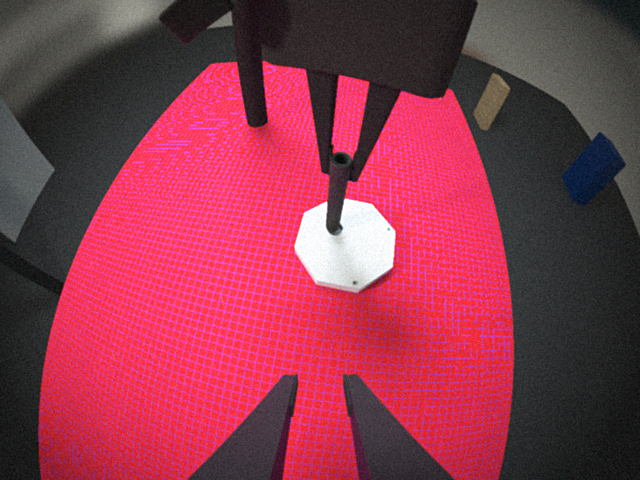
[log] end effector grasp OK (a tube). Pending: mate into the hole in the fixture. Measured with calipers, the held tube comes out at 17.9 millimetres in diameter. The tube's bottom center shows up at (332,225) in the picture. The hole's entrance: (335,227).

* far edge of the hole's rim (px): (336,221)
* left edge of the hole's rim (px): (327,226)
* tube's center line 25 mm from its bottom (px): (333,216)
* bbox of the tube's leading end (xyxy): [325, 219, 339, 231]
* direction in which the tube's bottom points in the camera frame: [-0.02, 0.38, 0.93]
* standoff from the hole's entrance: 1.0 mm
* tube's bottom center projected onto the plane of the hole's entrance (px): (332,225)
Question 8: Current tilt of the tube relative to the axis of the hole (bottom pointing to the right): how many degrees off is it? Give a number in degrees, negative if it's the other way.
0
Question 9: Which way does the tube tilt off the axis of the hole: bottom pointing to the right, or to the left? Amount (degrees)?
0°
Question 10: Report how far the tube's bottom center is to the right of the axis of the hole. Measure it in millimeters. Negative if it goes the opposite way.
-3.7
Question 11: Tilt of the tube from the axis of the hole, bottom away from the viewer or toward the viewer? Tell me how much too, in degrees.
away, 6°
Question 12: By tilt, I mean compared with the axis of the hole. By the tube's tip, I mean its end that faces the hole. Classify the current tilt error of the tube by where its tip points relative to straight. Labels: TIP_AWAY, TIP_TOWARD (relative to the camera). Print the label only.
TIP_AWAY
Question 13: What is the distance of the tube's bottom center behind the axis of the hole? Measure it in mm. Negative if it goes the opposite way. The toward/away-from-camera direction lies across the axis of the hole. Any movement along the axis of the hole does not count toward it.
2.4
